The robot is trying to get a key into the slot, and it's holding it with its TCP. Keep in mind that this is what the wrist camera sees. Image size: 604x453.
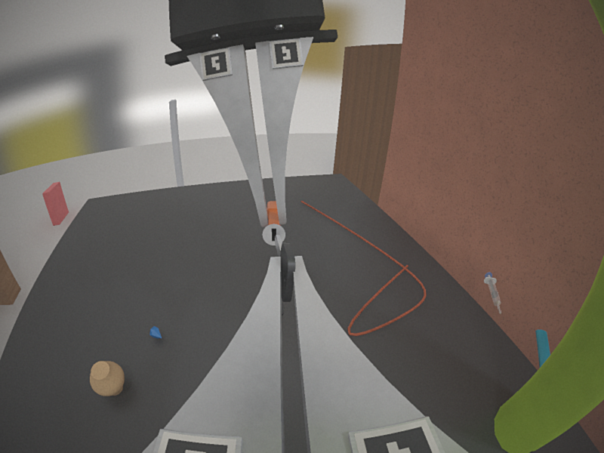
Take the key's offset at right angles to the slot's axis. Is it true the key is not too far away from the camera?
No

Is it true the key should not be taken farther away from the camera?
Yes

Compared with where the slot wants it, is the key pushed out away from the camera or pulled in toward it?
Pushed out

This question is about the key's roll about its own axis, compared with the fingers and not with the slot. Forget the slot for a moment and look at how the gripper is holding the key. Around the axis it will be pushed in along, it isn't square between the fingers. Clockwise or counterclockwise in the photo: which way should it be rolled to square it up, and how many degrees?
counterclockwise, 7.7 degrees

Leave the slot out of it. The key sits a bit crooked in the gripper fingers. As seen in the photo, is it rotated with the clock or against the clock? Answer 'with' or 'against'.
with

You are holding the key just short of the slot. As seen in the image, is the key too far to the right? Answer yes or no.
Yes

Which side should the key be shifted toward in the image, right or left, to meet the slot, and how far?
Left, 1.6 mm

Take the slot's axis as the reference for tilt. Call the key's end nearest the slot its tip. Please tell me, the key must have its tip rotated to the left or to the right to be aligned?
To the right.
